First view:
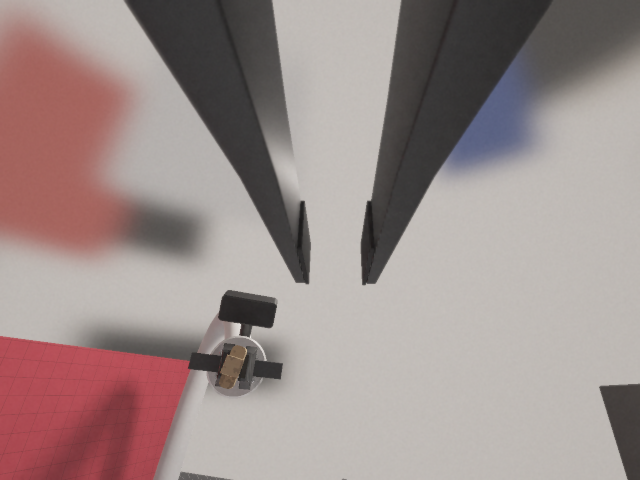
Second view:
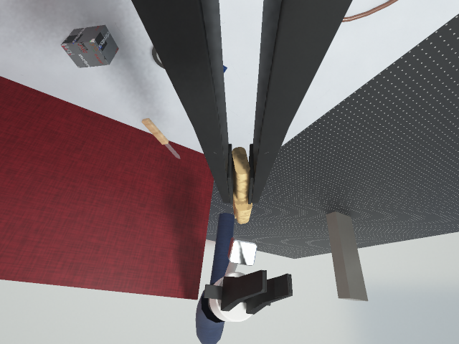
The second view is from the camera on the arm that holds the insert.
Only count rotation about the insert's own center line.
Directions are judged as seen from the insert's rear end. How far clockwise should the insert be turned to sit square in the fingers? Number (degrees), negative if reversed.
11
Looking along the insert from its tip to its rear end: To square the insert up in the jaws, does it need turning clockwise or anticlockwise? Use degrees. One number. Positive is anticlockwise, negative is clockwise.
11
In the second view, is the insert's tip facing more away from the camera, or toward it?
away
